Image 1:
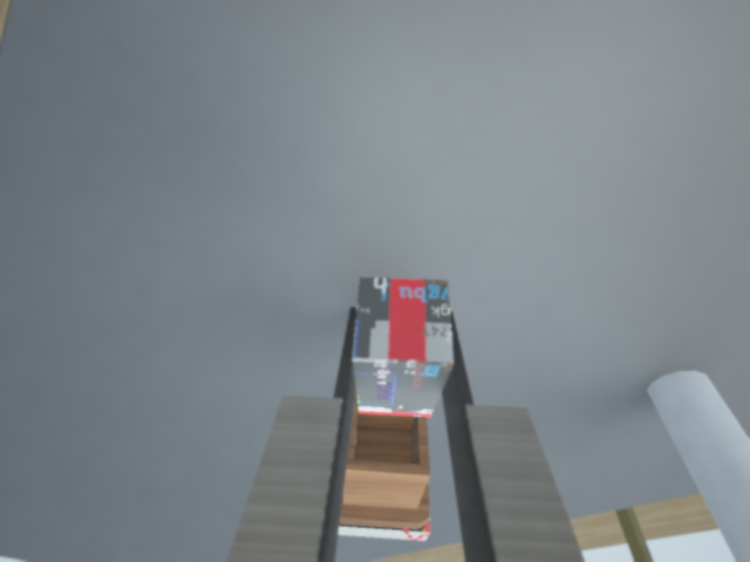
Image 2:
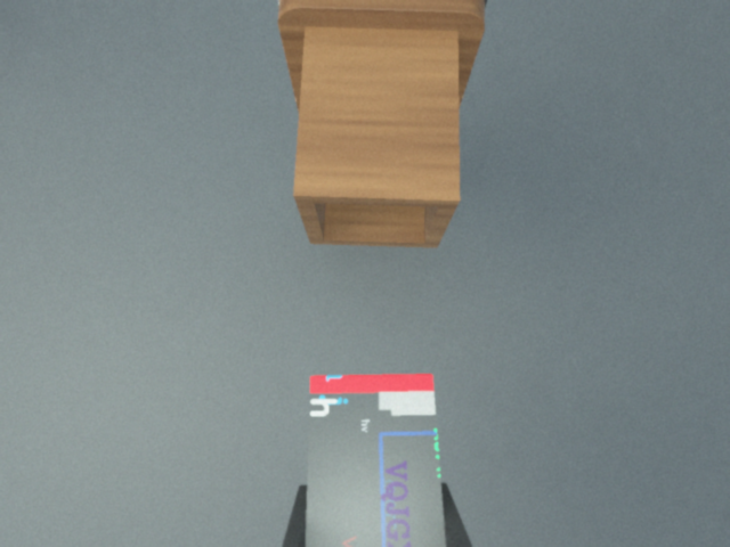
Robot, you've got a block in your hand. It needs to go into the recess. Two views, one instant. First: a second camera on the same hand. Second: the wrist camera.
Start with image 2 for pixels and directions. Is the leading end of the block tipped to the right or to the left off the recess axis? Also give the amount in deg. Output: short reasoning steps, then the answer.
Leading end at [370, 389]
30 mm back along its center line: [374, 536]
If it were straight, that would be at [366, 532]
The difference has a component of 7.4 px to the right
At about 4.78 px/mm, that's 7.4 / 4.78 = 1.5 mm
Its back end leans asin(1.5 / 30) = 3° that way, so its leading end points to the left
Answer: left, 3 degrees
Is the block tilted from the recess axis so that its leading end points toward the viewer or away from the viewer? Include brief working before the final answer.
If it were straight, the block would be seen about 89° from end-on
It's seen about 76° from end-on
Its back end leans 89 - 76 = 13° toward the viewer, so its leading end points away from the viewer
Answer: away
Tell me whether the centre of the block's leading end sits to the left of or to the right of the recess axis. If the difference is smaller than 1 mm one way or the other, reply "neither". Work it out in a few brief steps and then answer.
Leading end at [370, 389], recess at [374, 225]
Gap along the axis ≈ 39.6 mm
Pushed straight in, it lands at [375, 225]
Its miss has a component of 0.6 px to the right
Scale that way ≈ 4.05 px/mm
Offset = 0.6 / 4.05 = 0.1 mm
Answer: neither
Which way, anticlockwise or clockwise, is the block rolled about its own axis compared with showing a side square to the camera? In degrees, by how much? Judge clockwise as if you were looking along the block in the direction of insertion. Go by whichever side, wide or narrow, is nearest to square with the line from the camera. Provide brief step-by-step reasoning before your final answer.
Across its leading end, its midline runs from [315, 390] to [425, 388]
Square to the camera, that would run from [315, 390] to [426, 388]
So it's rolled about 1° clockwise
Answer: clockwise, 1 degree
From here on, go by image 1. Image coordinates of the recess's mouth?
[387, 430]
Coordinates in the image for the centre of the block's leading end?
[395, 380]
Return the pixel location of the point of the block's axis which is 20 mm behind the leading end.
[398, 359]
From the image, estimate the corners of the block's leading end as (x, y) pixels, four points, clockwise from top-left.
[364, 347], [428, 350], [430, 417], [359, 413]
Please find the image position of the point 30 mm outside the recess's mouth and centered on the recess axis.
[393, 394]
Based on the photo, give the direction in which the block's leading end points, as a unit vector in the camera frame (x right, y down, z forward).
[0.00, 0.56, 0.83]
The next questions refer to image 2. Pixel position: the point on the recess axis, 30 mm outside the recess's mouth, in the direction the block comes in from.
[371, 347]
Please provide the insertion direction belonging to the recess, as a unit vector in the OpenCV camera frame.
[0.03, -0.97, 0.24]
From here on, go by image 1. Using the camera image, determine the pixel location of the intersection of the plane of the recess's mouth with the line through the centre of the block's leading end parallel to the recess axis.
[387, 430]
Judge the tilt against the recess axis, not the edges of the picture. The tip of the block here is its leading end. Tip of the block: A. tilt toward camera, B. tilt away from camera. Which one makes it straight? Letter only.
A
